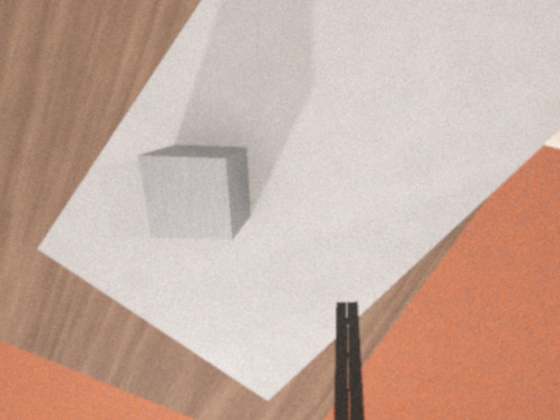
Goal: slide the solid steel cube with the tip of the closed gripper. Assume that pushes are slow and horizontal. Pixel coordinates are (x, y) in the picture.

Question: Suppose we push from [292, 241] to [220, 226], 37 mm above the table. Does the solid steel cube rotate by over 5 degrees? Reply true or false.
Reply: true
